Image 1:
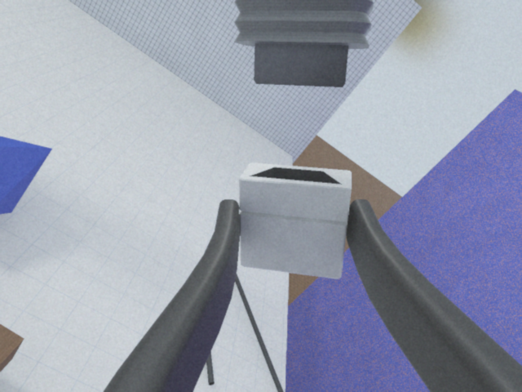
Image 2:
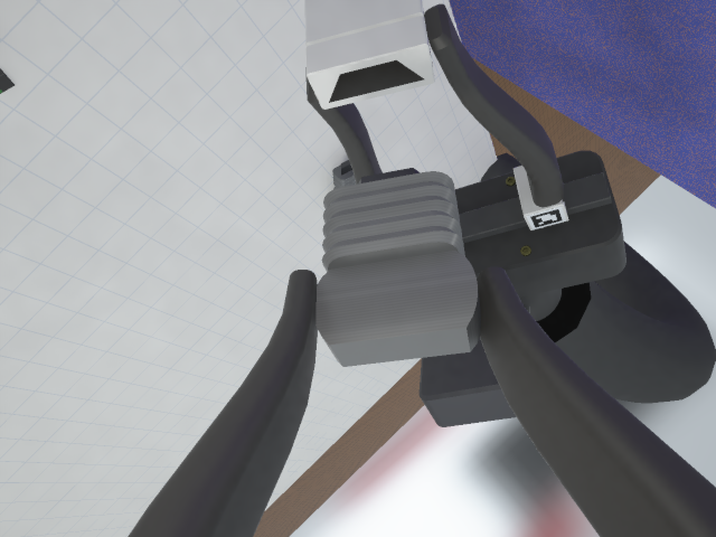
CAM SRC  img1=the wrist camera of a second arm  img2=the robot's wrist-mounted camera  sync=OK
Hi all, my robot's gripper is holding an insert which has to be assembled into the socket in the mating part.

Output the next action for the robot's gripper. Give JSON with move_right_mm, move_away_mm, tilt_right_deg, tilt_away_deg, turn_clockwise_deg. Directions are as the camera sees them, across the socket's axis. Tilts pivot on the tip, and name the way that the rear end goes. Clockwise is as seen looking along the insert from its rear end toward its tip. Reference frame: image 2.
{"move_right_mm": -2.0, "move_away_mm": -8.2, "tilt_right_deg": 2, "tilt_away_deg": 8, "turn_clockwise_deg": -2}
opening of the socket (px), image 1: (296, 174)
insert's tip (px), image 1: (300, 85)
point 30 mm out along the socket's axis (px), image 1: (301, 77)
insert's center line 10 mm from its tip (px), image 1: (302, 45)
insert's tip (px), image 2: (389, 180)
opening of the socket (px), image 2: (372, 79)
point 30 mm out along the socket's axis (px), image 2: (380, 165)
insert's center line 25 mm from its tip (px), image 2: (394, 254)
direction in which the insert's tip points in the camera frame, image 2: [-0.02, -0.82, 0.57]
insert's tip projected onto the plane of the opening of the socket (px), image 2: (381, 99)
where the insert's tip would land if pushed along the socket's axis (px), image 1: (295, 185)
